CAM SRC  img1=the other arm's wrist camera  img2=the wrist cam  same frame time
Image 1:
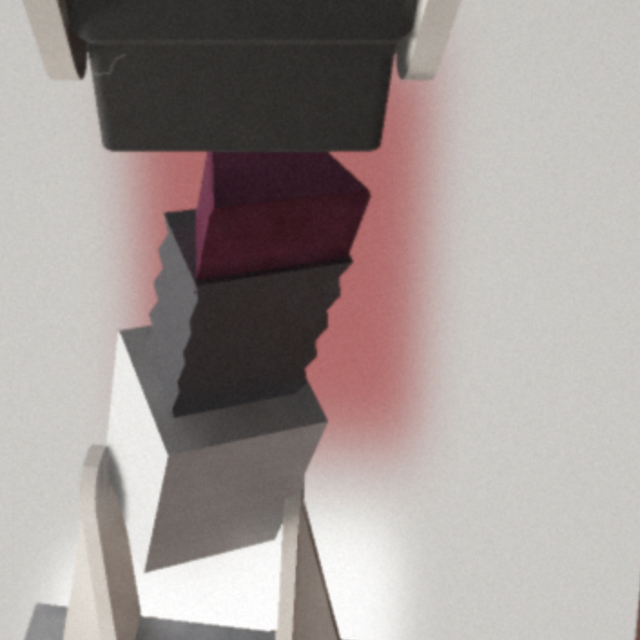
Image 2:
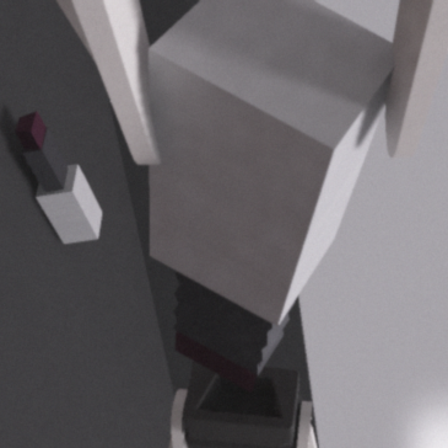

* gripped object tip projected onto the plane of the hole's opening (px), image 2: (227, 380)
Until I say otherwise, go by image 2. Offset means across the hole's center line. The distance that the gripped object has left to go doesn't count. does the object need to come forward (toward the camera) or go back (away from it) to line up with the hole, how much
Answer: forward, 5.1 mm
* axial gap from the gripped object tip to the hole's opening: 13.5 mm
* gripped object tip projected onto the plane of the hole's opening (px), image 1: (280, 79)
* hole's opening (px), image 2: (241, 393)
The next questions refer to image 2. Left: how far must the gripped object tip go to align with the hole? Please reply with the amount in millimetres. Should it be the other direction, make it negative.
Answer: -3.7
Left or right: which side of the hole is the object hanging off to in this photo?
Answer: left
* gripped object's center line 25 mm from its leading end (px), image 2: (234, 304)
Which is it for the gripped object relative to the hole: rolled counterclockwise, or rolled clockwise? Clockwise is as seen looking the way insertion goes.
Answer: clockwise
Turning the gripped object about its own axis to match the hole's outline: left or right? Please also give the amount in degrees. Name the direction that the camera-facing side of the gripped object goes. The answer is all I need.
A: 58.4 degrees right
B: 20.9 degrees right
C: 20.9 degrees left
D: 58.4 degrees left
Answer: B
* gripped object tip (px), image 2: (224, 356)
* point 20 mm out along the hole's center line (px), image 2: (238, 357)
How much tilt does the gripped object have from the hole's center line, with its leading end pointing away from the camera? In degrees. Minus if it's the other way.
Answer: 2.3
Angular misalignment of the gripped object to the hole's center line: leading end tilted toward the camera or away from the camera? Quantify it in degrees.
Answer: 2.3 degrees away
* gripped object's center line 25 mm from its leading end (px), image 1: (244, 294)
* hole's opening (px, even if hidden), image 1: (241, 99)
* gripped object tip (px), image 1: (277, 168)
